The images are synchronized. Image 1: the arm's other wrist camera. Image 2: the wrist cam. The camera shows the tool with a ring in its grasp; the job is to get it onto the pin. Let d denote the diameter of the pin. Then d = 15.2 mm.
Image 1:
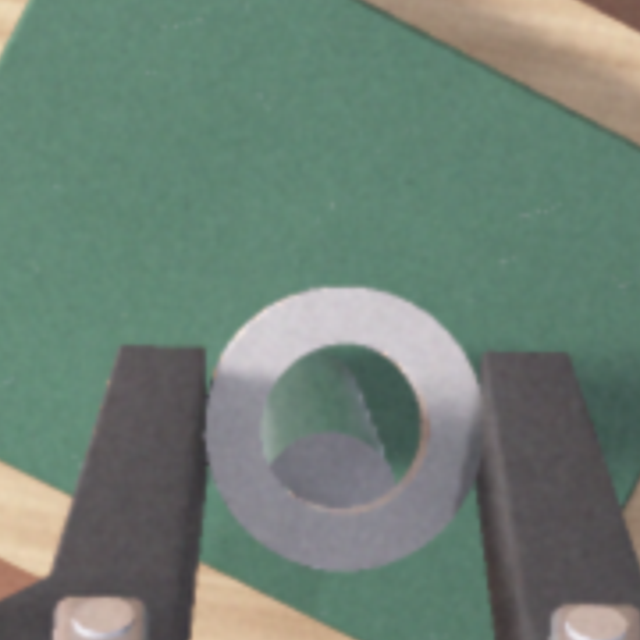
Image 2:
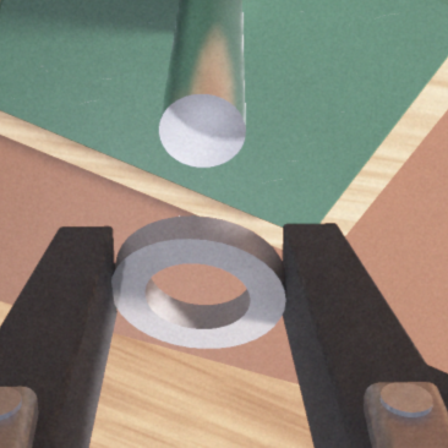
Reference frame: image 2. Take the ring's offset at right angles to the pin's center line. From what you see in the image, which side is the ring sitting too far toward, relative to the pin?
The right

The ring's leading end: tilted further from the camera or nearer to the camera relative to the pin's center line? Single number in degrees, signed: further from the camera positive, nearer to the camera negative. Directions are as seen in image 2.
-8

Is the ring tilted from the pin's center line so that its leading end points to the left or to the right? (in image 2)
right

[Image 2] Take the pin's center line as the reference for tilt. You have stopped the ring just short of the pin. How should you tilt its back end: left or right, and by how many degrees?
Right, 2°

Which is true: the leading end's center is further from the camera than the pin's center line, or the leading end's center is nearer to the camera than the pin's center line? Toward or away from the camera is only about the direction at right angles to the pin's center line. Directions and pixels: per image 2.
further

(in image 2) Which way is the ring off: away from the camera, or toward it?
away
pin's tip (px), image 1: (328, 500)
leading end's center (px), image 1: (340, 424)
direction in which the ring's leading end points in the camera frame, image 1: [-0.10, 0.08, 0.99]
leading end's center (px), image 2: (200, 273)
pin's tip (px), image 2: (202, 131)
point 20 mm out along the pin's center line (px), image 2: (197, 201)
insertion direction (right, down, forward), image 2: [0.05, -0.56, 0.82]
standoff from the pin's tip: 22.1 mm
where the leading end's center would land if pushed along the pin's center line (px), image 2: (204, 190)
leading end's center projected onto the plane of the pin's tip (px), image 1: (327, 384)
